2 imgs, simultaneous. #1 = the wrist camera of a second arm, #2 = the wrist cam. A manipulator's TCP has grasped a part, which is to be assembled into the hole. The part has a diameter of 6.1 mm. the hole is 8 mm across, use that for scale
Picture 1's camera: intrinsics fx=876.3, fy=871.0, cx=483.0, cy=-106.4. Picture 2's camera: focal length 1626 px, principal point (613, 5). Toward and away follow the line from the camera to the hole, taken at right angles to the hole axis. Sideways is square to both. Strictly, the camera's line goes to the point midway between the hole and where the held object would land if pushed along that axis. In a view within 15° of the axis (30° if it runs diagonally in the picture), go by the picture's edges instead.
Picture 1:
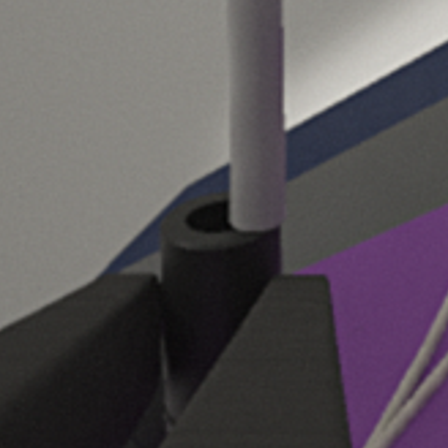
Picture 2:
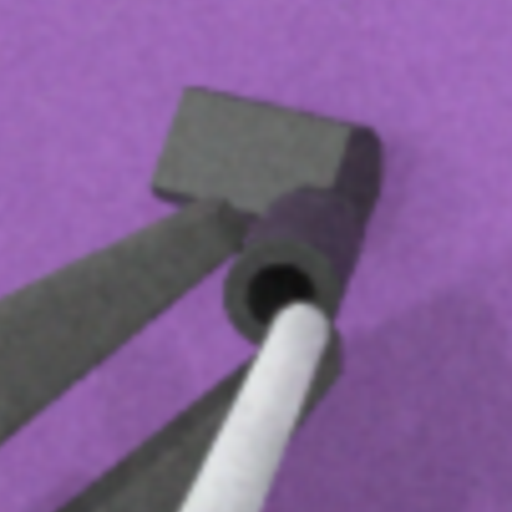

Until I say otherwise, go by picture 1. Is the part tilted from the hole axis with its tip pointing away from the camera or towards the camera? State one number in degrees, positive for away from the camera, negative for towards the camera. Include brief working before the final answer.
Tip at (259, 218)
20 mm back along its center line: (255, 49)
If it were straight, that would be at (255, 49)
The difference has a component of 0.0 px towards the camera
At about 2.56 px/mm, that's 0.0 / 2.56 = 0.0 mm
Its back end leans asin(0.0 / 20) = 0° that way
=> 0
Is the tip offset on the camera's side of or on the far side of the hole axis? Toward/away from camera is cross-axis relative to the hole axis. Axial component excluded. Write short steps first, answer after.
Picture 1: tip at (259, 218), hole at (221, 215)
Picture 2: tip at (301, 330), hole at (281, 296)
Let g be the gap along the axis, d the offset away from picture 1's camera, and s the offset to the right in picture 1
s ≈ 4.1 mm
In picture 1 it looks -0.7 mm out along the axis: 0.9 g + 0.44 d - 0.01 s = -0.7
In picture 2 it looks 2.4 mm out along the axis: 0.34 g - 0.93 d + 0.15 s = 2.4
Solving: g = 0.2 mm, d = -1.9 mm
=> camera's side
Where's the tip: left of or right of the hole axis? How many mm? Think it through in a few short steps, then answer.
Tip at (259, 218), hole at (221, 215)
Gap along the axis ≈ 0.1 mm
Pushed straight in, it lands at (259, 219)
Its miss has a component of 37.6 px right
Scale that way ≈ 9.1 px/mm
Offset = 37.6 / 9.1 = 4.1 mm
=> right, 4.1 mm
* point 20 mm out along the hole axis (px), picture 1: (217, 48)
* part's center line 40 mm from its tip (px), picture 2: (234, 480)
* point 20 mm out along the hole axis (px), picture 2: (249, 358)
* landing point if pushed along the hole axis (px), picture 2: (301, 329)
